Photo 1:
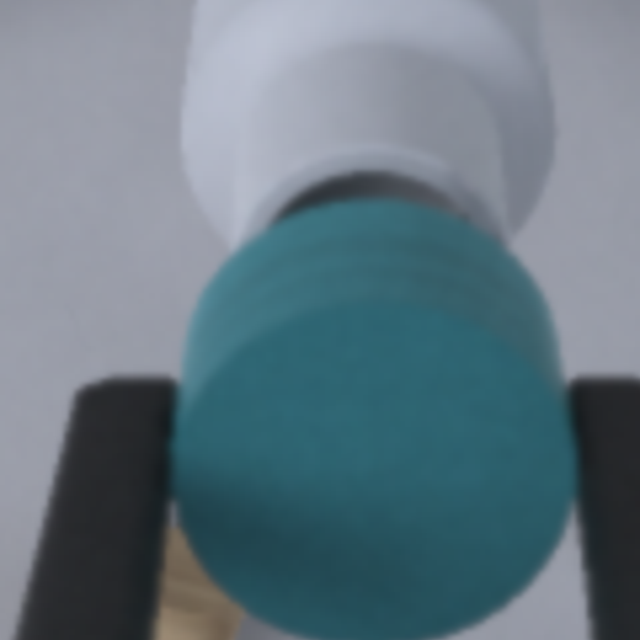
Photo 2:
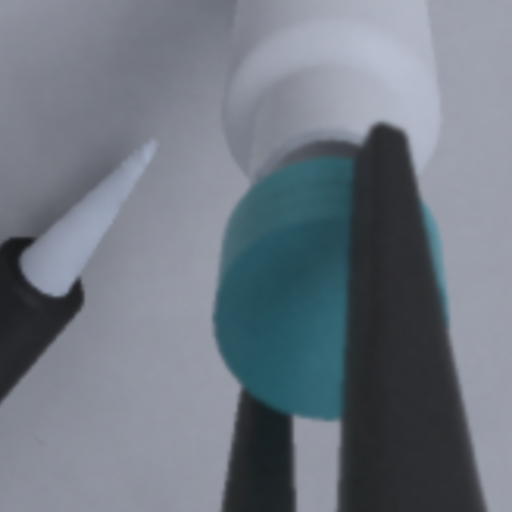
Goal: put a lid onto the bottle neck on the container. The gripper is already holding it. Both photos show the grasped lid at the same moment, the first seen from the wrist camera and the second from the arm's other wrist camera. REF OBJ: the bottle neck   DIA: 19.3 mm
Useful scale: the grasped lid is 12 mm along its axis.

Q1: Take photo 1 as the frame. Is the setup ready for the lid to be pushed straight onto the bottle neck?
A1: Yes. It's lined up and straight, so push it straight on.
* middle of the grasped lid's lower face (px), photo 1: [371, 365]
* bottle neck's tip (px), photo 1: [370, 274]
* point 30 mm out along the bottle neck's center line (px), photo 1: [373, 551]
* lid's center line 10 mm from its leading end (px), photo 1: [374, 458]
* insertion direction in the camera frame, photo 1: [-0.01, -0.29, 0.96]
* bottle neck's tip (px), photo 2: [331, 200]
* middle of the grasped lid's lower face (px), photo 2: [331, 254]
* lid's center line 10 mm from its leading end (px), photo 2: [330, 309]
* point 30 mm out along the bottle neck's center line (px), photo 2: [331, 364]
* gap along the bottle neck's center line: 11.0 mm
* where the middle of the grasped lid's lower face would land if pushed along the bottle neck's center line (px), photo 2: [331, 200]
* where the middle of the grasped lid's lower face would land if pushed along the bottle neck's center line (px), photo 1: [370, 274]

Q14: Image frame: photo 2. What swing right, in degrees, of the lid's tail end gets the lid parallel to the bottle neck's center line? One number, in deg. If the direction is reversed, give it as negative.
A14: 0
